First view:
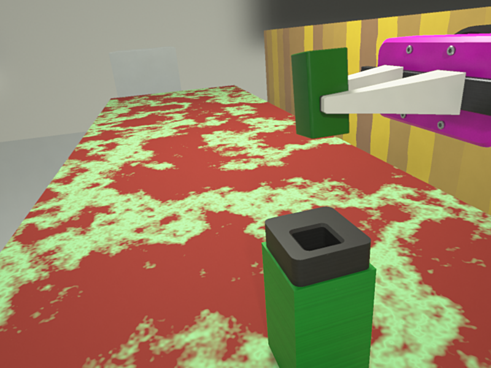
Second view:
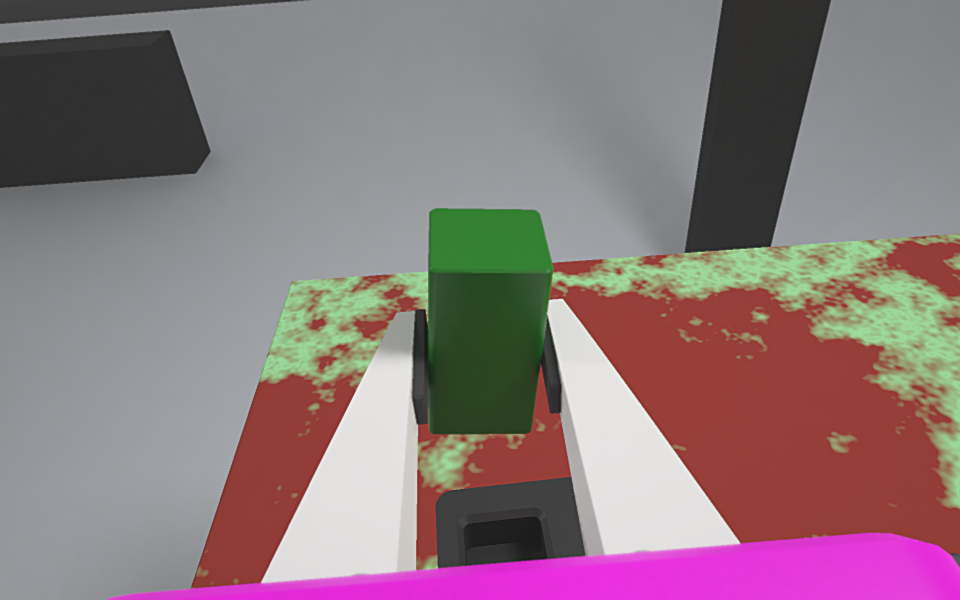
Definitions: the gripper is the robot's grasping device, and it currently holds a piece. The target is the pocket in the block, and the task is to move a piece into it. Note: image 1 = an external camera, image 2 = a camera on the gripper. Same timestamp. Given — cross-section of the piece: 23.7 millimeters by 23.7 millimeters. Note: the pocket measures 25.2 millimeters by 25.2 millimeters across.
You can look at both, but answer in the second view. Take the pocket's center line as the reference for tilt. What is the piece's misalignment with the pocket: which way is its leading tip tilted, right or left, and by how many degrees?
Left, 6 degrees
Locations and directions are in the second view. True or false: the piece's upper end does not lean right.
false
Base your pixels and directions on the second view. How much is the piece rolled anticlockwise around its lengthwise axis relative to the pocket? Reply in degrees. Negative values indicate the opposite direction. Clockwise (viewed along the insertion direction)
-2
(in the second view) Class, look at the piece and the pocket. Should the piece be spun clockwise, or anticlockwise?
anticlockwise
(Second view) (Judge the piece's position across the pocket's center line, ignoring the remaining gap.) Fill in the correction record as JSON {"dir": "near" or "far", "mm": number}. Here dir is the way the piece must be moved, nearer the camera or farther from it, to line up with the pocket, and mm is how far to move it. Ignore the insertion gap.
{"dir": "far", "mm": 2}
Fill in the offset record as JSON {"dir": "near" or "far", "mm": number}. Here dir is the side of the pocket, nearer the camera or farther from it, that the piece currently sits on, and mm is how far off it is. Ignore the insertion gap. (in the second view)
{"dir": "near", "mm": 2}
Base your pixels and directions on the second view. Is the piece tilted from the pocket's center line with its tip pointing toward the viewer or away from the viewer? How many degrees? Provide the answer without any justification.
0°
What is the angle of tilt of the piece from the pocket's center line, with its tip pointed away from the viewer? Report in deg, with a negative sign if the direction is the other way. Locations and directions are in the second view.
0
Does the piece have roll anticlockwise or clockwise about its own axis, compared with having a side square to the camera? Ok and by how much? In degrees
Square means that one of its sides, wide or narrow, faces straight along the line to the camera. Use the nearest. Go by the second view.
5° anticlockwise
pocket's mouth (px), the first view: (315, 236)
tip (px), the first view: (321, 133)
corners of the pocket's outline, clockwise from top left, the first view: (290, 231), (323, 223), (342, 241), (306, 249)
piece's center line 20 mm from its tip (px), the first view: (320, 98)
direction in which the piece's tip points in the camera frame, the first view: [0.11, 0.95, 0.28]
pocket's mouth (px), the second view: (505, 551)
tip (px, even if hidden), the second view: (478, 398)
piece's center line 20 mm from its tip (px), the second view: (482, 334)
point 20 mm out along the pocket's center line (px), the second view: (502, 513)
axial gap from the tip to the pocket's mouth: 70 mm
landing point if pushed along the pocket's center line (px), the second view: (493, 558)
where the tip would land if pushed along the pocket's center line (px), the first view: (321, 238)
